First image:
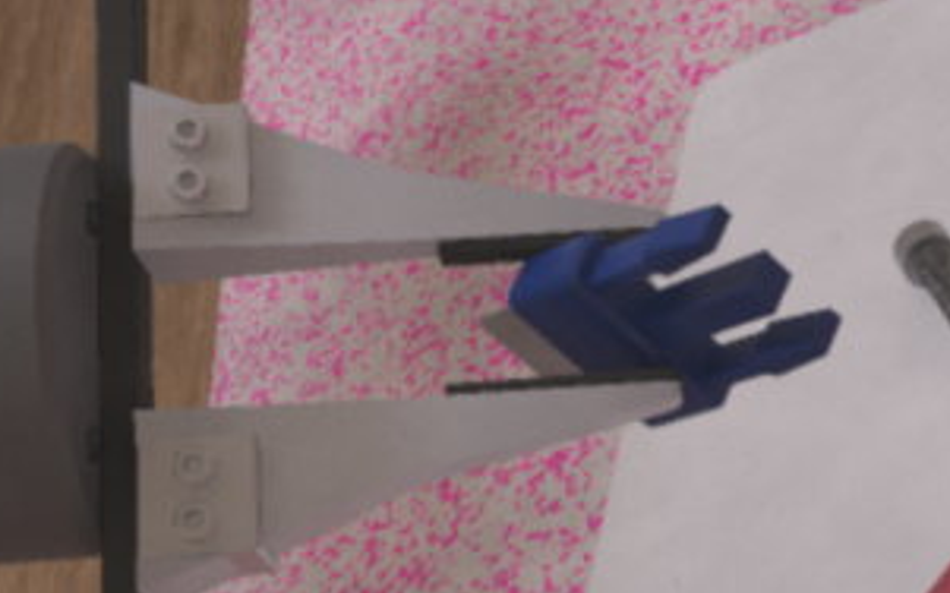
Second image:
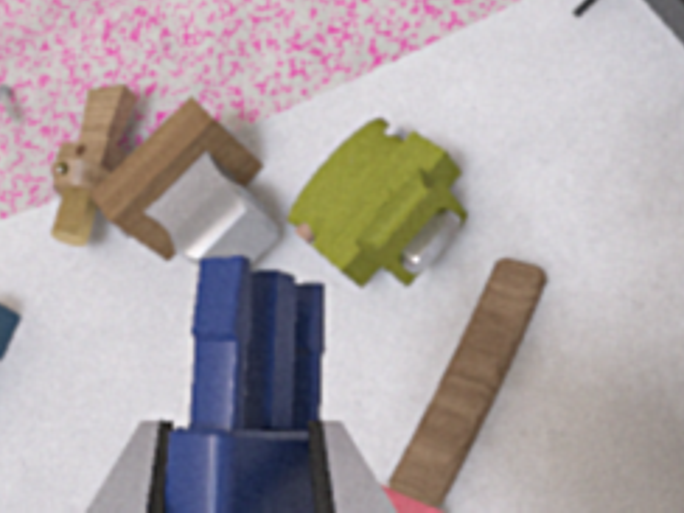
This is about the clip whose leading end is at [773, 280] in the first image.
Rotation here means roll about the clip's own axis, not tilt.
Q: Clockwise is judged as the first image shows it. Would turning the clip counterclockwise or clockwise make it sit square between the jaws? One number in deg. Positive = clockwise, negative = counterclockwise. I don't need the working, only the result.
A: -31.2
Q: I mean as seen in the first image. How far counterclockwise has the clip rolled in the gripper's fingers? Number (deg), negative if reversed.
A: -31.2
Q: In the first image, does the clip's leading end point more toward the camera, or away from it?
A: toward
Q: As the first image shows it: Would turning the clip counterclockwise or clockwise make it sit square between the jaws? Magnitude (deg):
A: counterclockwise, 31.2 deg
